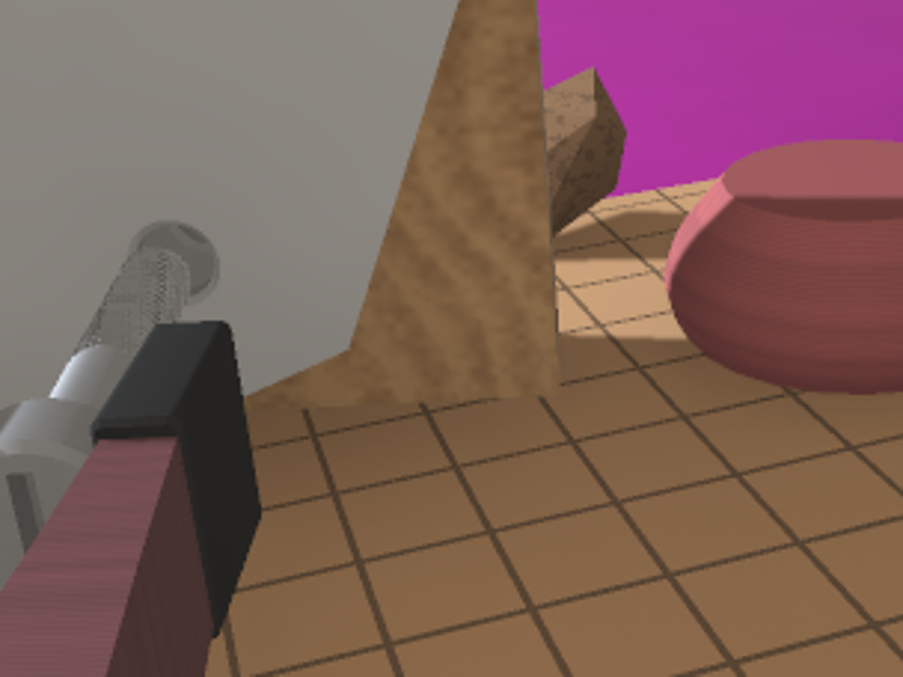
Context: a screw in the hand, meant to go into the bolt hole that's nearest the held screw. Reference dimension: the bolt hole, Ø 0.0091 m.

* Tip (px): (156, 278)
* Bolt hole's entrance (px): (173, 264)
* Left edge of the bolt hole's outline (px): (133, 264)
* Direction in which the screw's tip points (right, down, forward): [-0.04, -0.36, 0.93]
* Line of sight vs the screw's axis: 24.7°
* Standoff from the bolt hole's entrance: 5.8 mm
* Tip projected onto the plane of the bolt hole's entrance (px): (170, 258)
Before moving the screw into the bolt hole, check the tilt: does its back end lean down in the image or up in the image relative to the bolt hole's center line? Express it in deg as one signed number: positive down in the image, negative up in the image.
-1.0
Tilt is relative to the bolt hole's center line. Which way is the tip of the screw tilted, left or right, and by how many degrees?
Left, 4.9 degrees
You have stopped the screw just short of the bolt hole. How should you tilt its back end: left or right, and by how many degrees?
Left, 4.9°
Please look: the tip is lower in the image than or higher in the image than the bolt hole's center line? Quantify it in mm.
Higher, 0.7 mm
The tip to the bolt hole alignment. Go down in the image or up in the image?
Down
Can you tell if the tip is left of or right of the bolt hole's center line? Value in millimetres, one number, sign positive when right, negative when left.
-0.3
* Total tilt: 5.0°
